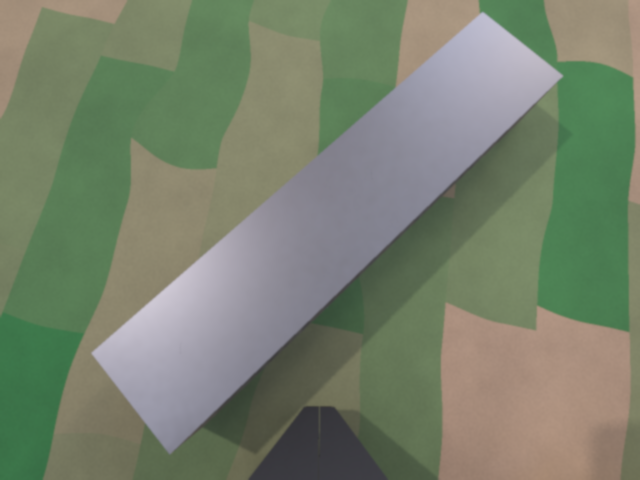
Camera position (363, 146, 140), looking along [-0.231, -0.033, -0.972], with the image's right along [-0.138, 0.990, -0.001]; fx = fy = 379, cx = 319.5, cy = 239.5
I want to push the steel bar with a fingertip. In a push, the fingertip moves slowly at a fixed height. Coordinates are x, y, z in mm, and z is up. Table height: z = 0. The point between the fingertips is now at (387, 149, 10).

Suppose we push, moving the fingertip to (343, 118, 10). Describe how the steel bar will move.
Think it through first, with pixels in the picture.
The push goes from (319, 409) to (249, 260).
In the picture, it goes mostly up.
The center of mass is at (345, 215). Projected to the push's height, it's at (344, 219).
The push's line passes left of the center of mass.
Pushing up, left of the center of mass, turns it clockwise.
Answer: It slides, and turns clockwise by about 20° (seen from above).

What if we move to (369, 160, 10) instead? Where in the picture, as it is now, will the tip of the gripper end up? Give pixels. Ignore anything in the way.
(359, 356)
